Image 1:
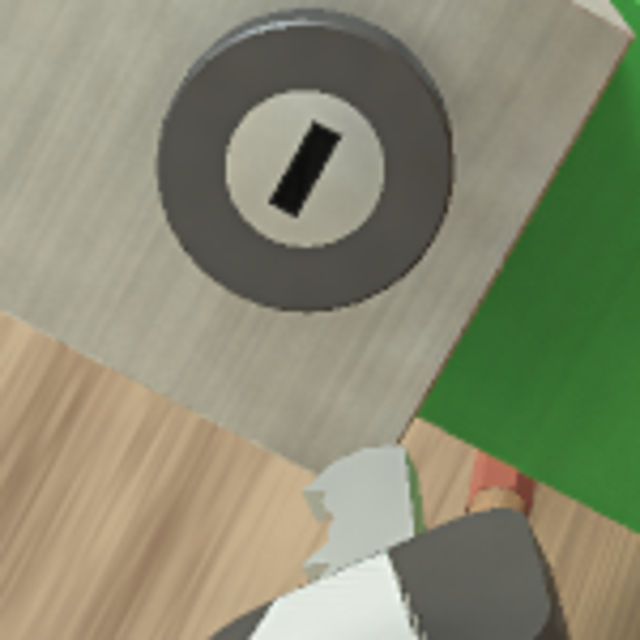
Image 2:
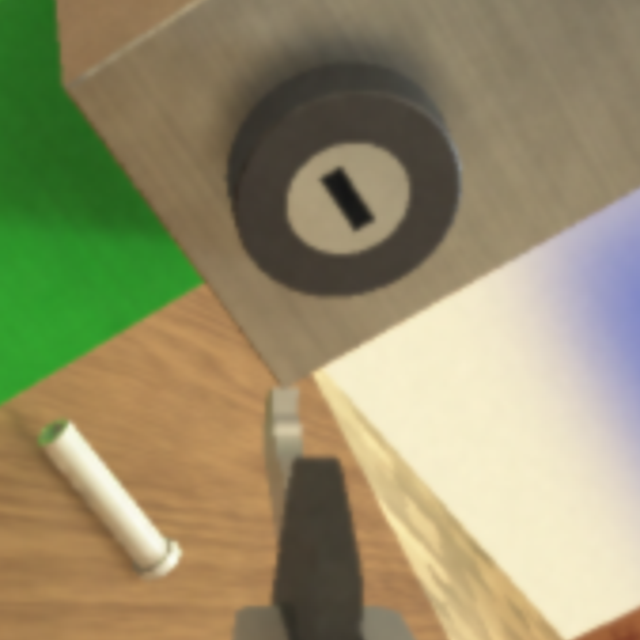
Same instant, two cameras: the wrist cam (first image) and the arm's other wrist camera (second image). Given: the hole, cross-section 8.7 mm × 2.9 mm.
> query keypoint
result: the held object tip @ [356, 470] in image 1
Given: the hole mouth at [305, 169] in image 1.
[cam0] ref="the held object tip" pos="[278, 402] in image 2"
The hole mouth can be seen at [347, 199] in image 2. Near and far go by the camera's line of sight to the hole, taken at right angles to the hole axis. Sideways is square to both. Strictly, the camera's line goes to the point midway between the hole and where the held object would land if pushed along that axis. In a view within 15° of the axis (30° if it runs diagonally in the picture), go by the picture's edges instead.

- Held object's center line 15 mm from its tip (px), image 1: [361, 550]
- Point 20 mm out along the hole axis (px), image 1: [294, 218]
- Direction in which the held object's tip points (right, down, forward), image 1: [-0.03, -0.23, 0.97]
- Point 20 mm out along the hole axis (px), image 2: [375, 282]
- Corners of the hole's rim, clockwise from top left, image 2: [318, 178], [341, 164], [376, 219], [354, 232]
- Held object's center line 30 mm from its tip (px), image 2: [309, 597]
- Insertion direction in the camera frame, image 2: [0.02, -0.62, 0.79]
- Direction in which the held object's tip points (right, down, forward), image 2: [0.05, -0.64, 0.77]
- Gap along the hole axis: 45 mm
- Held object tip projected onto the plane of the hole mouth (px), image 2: [230, 195]
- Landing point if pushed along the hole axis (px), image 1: [366, 306]
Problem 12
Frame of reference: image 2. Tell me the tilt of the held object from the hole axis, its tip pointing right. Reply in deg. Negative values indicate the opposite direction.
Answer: 2
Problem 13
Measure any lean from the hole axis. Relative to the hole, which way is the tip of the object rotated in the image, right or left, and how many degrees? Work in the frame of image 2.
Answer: Right, 2 degrees
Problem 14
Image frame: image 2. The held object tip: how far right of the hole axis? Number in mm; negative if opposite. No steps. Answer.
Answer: -13
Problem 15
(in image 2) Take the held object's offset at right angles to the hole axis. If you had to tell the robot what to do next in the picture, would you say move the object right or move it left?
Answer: I'd say move it right.
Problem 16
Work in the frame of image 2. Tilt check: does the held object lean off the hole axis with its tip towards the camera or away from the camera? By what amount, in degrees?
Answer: Towards, 1°
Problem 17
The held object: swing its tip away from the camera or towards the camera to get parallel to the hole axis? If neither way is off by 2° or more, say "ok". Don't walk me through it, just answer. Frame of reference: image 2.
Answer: ok
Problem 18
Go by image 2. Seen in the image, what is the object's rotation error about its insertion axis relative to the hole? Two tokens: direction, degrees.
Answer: clockwise 36
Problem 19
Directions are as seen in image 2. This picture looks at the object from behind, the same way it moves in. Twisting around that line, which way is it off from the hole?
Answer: Clockwise.
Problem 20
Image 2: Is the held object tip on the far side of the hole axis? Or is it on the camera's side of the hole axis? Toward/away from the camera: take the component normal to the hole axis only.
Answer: Camera's side
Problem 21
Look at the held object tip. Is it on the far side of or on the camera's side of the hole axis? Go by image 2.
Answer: Camera's side
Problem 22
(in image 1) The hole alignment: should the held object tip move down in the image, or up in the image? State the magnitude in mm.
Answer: Up, 13 mm
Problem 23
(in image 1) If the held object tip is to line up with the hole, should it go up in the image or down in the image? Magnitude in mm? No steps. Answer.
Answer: Up, 13 mm
